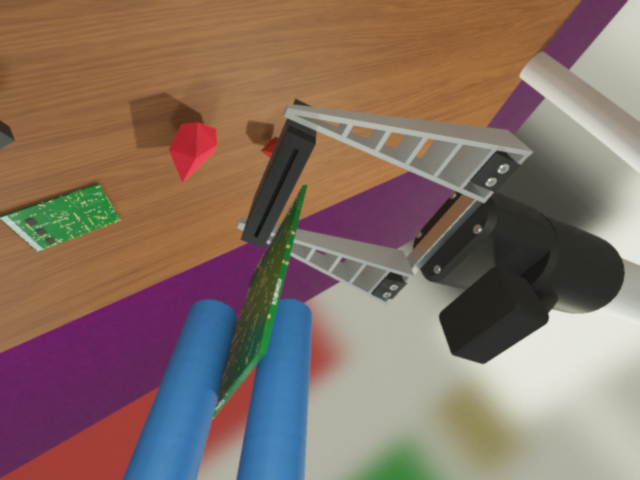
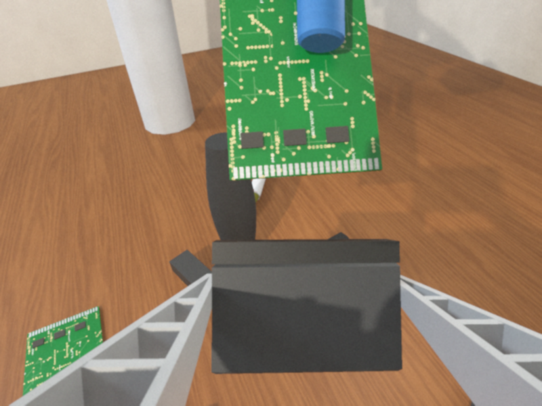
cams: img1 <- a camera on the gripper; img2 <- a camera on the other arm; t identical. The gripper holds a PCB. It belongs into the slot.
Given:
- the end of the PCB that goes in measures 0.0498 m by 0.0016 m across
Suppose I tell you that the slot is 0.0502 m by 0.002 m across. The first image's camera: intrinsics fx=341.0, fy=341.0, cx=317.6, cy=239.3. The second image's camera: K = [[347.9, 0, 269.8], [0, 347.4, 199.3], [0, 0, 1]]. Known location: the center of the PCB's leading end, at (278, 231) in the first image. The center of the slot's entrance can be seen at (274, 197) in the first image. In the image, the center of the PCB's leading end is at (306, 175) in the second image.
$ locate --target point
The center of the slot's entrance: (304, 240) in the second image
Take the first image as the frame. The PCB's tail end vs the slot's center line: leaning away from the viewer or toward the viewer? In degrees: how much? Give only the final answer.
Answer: Away, 3 degrees
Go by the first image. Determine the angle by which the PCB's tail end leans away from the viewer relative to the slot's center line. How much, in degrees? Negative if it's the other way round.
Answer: 3
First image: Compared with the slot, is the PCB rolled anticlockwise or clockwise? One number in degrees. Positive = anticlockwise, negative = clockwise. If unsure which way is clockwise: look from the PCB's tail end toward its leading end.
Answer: -1
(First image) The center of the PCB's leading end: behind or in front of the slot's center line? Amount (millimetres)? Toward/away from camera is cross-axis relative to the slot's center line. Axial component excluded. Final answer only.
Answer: Behind, 1 mm
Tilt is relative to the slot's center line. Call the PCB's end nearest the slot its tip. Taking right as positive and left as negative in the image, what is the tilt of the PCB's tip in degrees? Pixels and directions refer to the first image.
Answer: 4°
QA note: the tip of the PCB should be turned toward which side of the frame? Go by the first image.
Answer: Left
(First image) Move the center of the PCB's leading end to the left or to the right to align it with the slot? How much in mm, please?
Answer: Left, 5 mm
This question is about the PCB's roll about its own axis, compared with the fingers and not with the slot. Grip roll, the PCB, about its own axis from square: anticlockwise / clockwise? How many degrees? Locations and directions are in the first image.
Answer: Clockwise, 29 degrees
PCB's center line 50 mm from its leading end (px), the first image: (244, 342)
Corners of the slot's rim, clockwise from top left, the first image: (294, 148), (298, 150), (257, 237), (253, 236)
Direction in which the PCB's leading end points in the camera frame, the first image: [0.11, -0.65, 0.75]
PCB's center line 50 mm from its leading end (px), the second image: (294, 32)
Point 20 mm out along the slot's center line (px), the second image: (303, 181)
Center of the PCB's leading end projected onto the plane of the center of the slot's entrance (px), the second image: (306, 241)
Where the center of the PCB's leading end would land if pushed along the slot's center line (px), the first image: (284, 201)
